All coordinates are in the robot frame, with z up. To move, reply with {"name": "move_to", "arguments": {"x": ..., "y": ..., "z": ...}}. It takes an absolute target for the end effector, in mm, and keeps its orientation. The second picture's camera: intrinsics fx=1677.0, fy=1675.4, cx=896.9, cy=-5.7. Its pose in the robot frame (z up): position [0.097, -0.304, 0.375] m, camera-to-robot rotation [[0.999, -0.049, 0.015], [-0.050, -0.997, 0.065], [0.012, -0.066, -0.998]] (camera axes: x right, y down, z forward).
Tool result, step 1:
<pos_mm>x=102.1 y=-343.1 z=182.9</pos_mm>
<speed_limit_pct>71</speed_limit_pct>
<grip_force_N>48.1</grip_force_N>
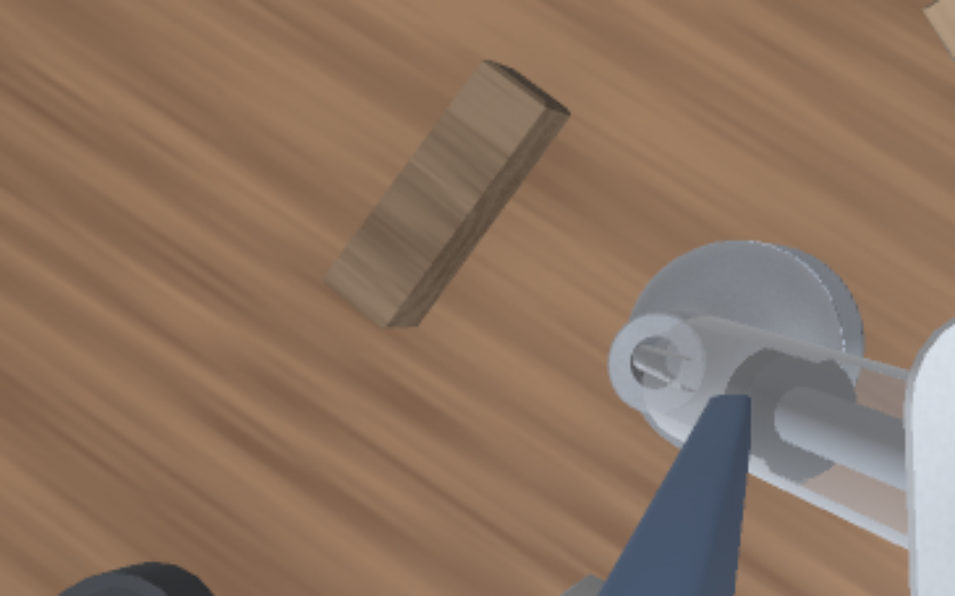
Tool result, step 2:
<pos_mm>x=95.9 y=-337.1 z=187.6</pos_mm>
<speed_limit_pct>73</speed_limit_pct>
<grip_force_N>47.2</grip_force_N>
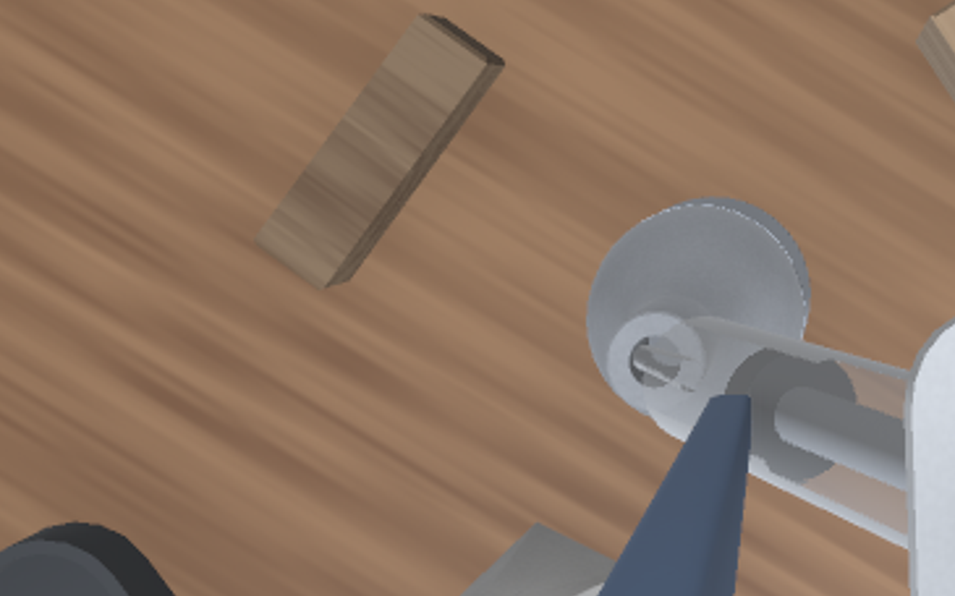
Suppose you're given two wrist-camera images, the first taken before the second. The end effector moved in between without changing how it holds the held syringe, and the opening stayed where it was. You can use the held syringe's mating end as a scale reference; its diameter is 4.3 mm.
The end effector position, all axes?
x=95.9 y=-337.1 z=187.6
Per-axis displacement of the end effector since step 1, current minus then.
x=-6.2 y=6.0 z=4.7
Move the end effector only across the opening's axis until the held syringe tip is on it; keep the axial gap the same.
{"name": "move_to", "arguments": {"x": 97.3, "y": -337.9, "z": 187.6}}
